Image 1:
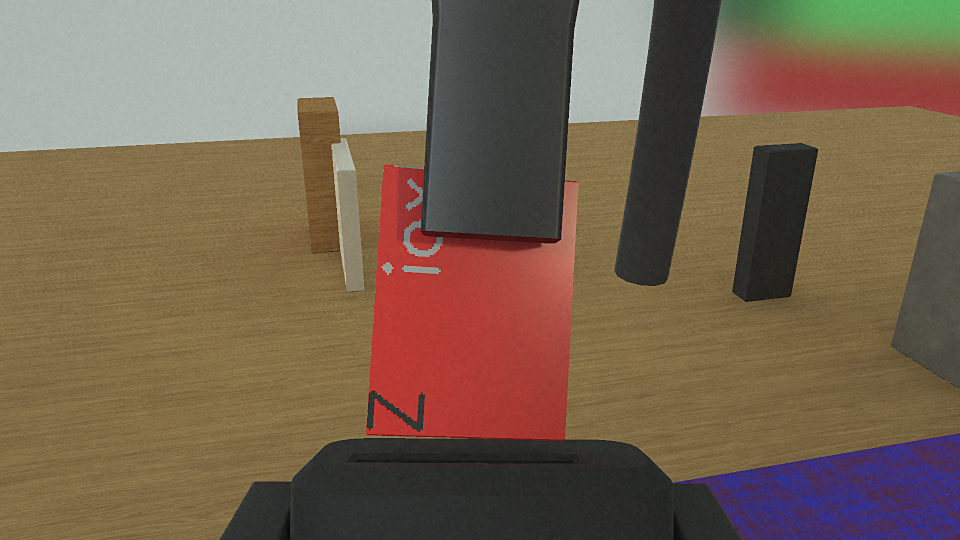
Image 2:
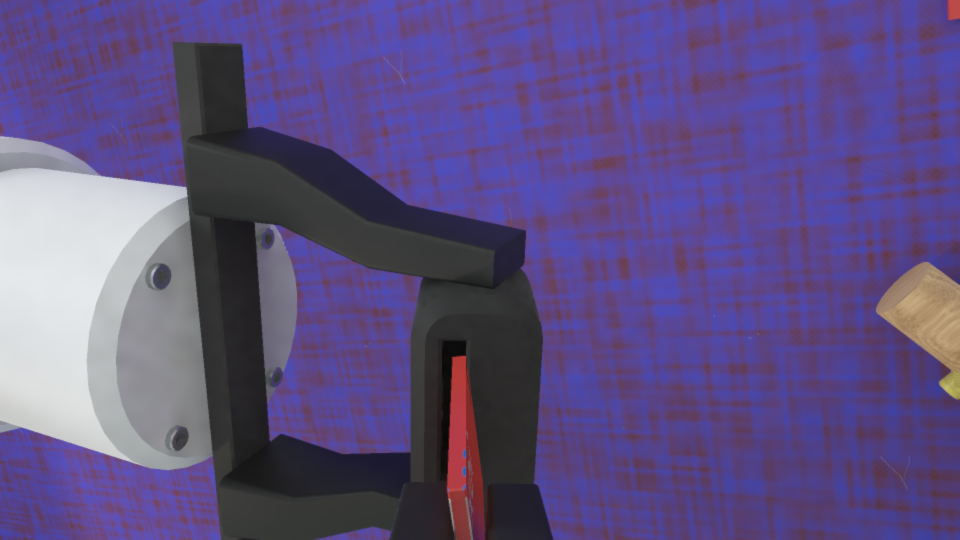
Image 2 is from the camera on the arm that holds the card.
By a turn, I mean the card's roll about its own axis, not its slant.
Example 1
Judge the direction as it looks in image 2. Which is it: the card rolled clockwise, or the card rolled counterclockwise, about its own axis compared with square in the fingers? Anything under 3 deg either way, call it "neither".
counterclockwise
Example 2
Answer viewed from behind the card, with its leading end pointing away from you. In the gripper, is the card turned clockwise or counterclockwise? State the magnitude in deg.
counterclockwise, 8 deg
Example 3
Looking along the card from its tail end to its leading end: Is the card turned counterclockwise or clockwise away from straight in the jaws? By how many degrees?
counterclockwise, 8 deg
